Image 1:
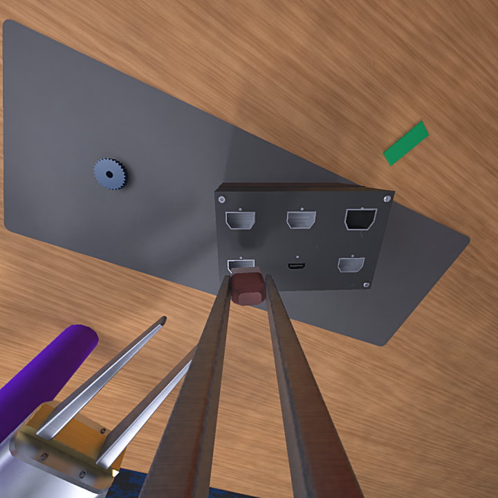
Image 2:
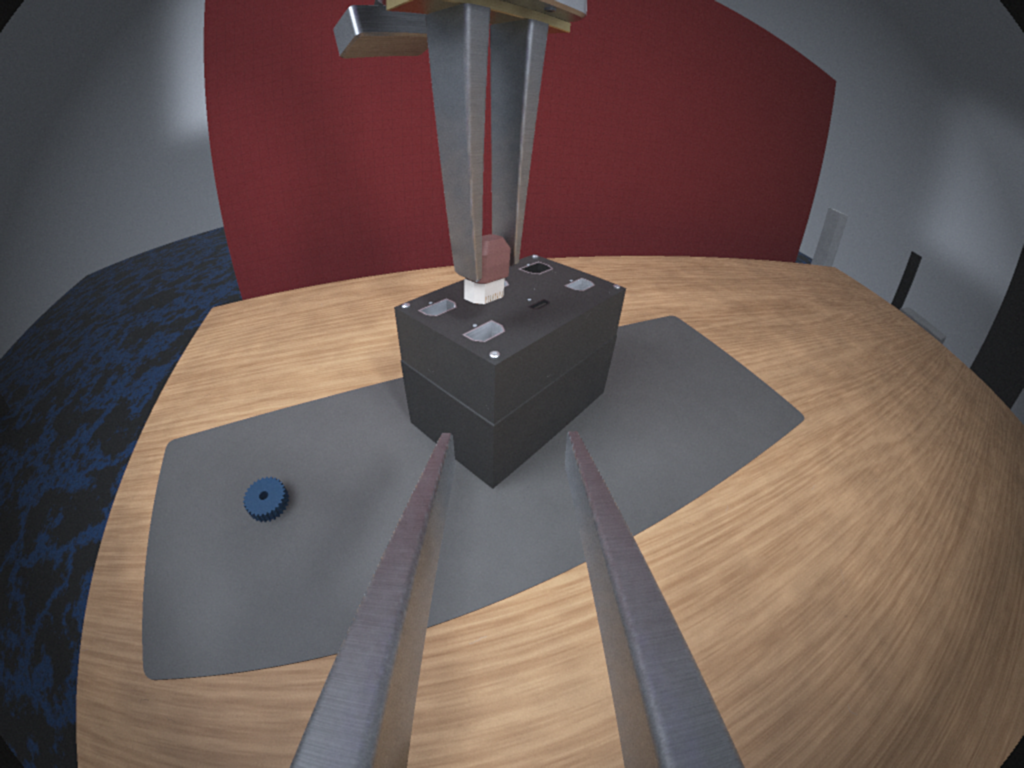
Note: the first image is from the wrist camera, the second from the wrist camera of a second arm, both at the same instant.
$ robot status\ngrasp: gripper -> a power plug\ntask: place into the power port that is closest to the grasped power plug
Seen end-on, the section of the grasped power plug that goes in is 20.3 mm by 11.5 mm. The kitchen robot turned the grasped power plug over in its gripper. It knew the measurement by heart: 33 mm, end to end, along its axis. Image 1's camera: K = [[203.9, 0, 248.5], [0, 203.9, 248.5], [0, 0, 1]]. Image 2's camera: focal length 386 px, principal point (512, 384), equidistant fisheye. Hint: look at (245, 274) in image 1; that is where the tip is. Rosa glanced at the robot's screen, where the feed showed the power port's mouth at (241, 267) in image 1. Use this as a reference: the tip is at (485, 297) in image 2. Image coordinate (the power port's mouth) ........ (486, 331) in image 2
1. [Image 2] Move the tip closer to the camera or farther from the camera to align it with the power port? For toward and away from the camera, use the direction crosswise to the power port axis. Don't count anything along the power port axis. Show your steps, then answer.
Image 2: tip at (485, 297), power port at (486, 331)
Image 1: tip at (245, 274), power port at (241, 267)
Let g be the gap along the axis, d the offset away from image 2's camera, and s the offset to the right in image 2
s ≈ -0.3 mm
In image 2 it looks 18.2 mm out along the axis: 0.86 g + 0.52 d = 18.2
In image 1 it looks 5.2 mm out along the axis: 0.45 g - 0.62 d + 0.64 s = 5.2
Solving: g = 18.4 mm, d = 4.6 mm
Answer: Closer
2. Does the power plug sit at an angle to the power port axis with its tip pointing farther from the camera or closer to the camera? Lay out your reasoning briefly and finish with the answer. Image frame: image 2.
If it were straight, the power plug would be seen about 64° from end-on
It's seen about 67° from end-on
Its back end leans 67 - 64 = 3° farther from the camera, so its tip points closer to the camera
Answer: Closer
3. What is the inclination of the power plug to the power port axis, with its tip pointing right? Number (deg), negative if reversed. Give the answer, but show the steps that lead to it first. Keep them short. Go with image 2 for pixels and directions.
Tip at (485, 297)
30 mm back along its center line: (488, 242)
If it were straight, that would be at (486, 243)
The difference has a component of 2.0 px right
At about 2.04 px/mm, that's 2.0 / 2.04 = 1.0 mm
Its back end leans asin(1.0 / 30) = 2° that way, so its tip points left
Answer: -2
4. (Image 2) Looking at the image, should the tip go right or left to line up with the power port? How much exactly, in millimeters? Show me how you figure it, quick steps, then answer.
Tip at (485, 297), power port at (486, 331)
Gap along the axis ≈ 18.5 mm
Pushed straight in, it lands at (485, 327)
Its miss has a component of 0.6 px left
Scale that way ≈ 1.83 px/mm
Offset = 0.6 / 1.83 = 0.3 mm
Answer: Right, 0.3 mm
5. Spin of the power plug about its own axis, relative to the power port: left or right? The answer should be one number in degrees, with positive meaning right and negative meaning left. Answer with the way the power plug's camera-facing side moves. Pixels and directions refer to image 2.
1
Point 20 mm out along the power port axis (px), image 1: (241, 279)
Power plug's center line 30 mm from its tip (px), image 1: (249, 296)
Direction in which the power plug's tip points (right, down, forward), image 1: [-0.11, -0.35, 0.93]
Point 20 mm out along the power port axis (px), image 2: (486, 298)
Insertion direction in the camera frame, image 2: [-0.05, 0.78, 0.63]
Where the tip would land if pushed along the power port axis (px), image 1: (244, 263)
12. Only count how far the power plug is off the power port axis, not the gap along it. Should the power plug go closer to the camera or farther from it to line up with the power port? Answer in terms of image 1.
Farther
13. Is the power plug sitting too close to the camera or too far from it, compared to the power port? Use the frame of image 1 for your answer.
Too close
